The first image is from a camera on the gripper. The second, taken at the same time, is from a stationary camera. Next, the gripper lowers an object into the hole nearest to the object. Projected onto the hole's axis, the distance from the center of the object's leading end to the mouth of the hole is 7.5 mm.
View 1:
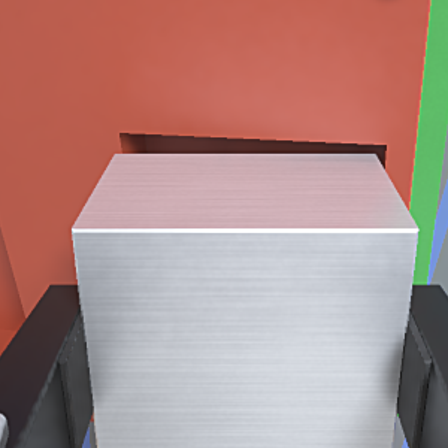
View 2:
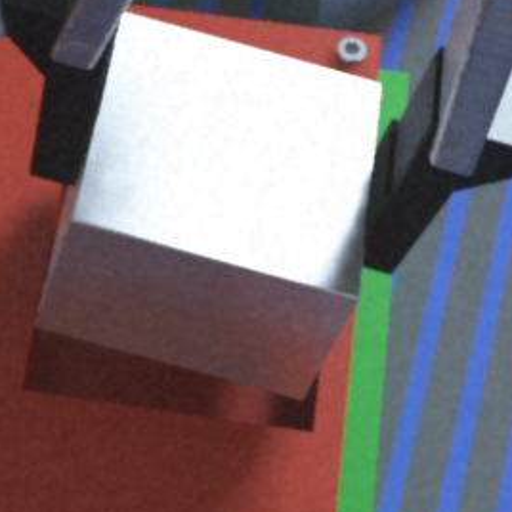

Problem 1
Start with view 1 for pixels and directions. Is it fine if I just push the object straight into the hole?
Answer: No. Tilt the object's rear end 9° to the left and 10° further from the camera, pivoting on its leading end. Then slide it straight in.
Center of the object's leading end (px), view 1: (245, 267)
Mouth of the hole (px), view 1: (252, 250)
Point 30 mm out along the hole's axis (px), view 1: (219, 356)
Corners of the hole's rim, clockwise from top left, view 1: (119, 132), (386, 145), (370, 354), (149, 330)
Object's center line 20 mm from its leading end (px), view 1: (245, 328)
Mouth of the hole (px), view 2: (185, 284)
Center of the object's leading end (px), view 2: (188, 256)
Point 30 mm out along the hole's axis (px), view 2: (192, 193)
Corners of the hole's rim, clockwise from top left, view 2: (69, 149), (339, 185), (313, 432), (20, 389)
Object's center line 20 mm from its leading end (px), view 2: (217, 187)
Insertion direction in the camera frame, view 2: [0.02, 0.56, 0.83]
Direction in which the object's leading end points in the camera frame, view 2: [-0.19, 0.62, 0.76]
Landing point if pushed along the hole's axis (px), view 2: (186, 277)
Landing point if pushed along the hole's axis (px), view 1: (252, 245)
